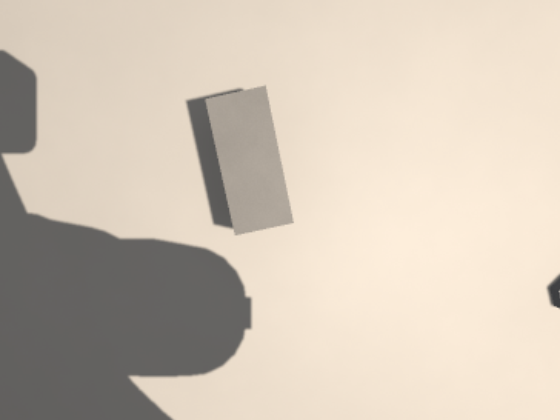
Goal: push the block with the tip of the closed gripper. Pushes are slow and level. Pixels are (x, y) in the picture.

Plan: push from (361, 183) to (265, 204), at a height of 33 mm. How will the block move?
It slides, and turns clockwise by about 30° (seen from above).
